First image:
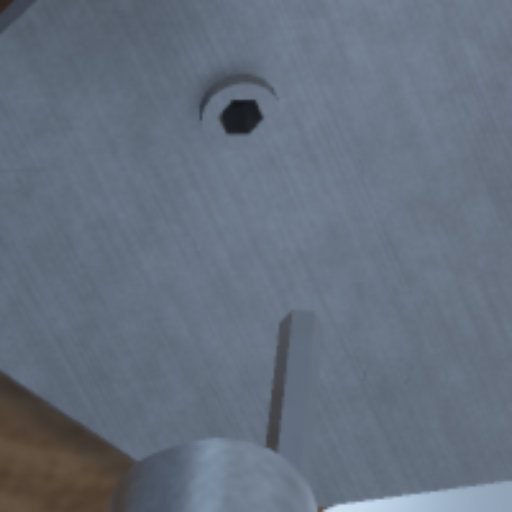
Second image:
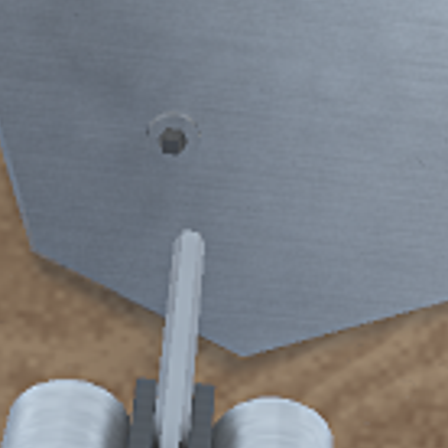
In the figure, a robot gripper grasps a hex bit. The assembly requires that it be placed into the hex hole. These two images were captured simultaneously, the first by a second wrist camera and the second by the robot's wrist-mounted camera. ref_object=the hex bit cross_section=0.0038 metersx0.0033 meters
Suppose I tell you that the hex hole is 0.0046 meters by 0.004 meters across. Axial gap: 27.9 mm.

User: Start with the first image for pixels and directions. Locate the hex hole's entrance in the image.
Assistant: [240, 117]
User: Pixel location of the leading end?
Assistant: [301, 323]
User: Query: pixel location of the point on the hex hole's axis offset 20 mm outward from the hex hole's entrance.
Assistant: [272, 248]
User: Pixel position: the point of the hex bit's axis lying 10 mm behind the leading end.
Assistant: [292, 414]
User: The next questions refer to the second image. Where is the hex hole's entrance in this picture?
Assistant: [172, 141]
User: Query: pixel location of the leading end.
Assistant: [189, 240]
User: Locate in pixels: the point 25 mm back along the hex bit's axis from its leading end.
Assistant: [172, 412]
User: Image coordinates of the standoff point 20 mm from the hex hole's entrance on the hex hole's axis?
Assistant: [172, 210]
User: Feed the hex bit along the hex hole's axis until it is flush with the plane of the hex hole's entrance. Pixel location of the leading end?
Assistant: [187, 139]
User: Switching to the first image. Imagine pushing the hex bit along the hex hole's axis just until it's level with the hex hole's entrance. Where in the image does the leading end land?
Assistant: [253, 130]
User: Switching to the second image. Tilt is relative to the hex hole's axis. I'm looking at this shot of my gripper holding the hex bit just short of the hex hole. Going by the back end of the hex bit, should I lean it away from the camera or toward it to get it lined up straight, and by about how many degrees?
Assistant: Toward the camera, 13°
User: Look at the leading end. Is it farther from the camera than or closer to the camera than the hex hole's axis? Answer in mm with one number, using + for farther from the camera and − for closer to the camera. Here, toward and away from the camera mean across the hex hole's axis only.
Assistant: -0.2
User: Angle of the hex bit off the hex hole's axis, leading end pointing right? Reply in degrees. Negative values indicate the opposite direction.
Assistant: 5
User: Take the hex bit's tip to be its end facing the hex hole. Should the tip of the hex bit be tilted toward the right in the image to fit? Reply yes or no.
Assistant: no
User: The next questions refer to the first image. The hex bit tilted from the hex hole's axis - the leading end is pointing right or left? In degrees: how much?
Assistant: Right, 14 degrees
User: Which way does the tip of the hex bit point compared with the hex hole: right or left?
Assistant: Right
